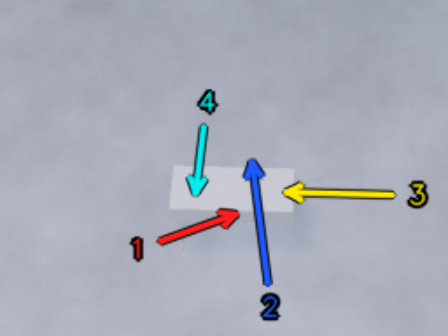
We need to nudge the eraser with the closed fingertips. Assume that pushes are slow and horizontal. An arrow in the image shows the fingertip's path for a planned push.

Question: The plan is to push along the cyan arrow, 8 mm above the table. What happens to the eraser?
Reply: It slides, and turns counterclockwise by about 35° (seen from above).
